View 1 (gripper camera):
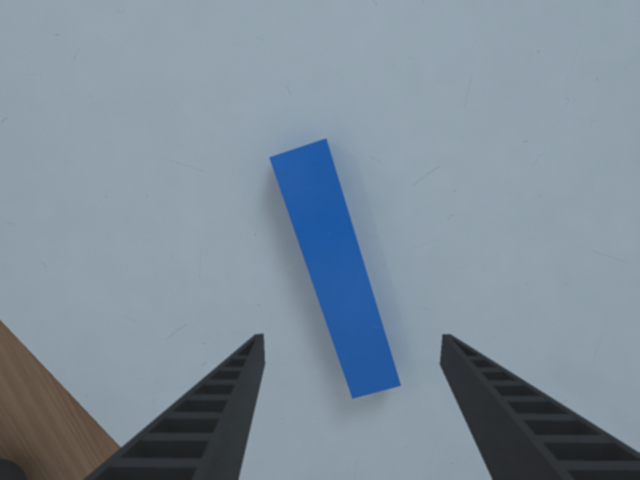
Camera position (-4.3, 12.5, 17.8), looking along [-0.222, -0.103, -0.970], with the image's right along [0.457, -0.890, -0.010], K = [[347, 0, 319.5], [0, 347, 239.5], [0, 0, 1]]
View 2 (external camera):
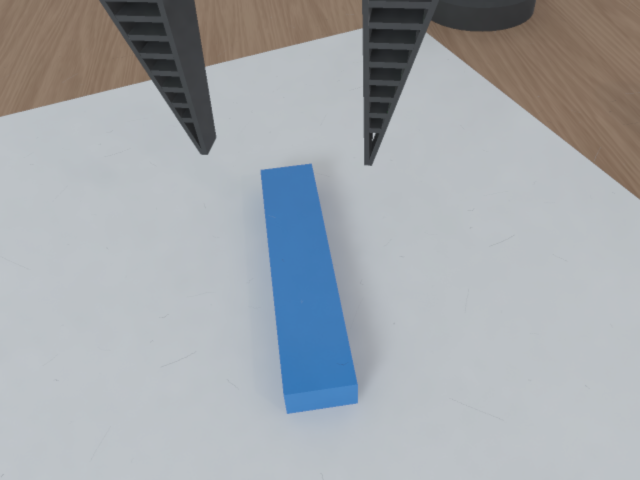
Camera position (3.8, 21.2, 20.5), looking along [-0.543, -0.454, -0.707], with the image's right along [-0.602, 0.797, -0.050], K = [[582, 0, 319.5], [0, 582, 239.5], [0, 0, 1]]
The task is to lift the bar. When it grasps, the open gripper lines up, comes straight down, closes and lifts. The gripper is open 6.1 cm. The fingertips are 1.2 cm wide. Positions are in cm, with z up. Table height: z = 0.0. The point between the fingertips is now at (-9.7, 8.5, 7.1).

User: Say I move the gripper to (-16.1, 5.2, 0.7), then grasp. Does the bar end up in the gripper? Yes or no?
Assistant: No

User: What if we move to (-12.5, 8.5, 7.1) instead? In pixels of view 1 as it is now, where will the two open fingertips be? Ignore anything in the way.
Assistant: (233, 408) and (400, 408)

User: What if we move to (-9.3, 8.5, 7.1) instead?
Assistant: (270, 337) and (448, 338)

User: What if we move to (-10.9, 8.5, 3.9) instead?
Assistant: (265, 330) and (403, 330)

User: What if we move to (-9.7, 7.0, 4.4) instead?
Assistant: (307, 329) and (451, 330)

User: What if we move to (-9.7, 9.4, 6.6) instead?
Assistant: (244, 331) and (415, 332)

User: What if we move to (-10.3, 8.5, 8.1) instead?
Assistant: (251, 380) and (441, 381)

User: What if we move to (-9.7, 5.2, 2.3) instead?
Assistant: (342, 324) and (467, 324)

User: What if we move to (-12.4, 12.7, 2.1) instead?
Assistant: (181, 300) and (305, 300)
